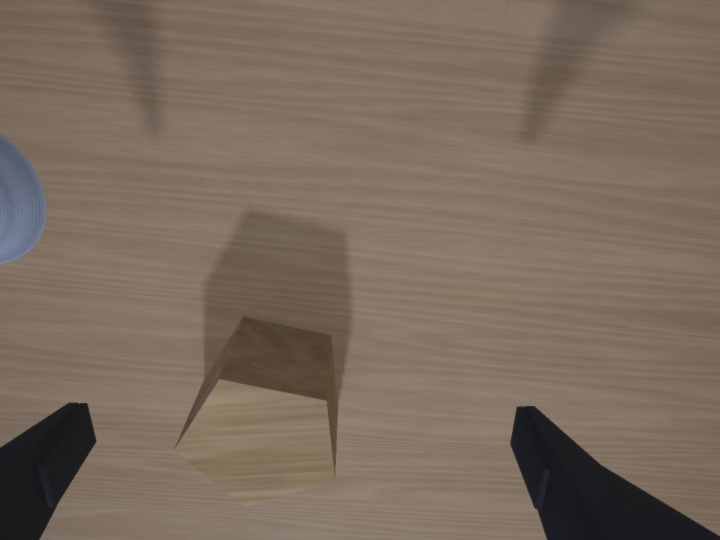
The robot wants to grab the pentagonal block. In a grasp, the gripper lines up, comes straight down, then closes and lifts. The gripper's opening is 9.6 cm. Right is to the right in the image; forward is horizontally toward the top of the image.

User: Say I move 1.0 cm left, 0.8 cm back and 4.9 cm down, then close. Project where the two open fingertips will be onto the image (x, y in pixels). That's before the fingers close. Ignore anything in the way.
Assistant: [136, 338] and [437, 341]

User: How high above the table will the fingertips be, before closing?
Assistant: 0.5 cm

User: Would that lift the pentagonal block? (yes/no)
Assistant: yes
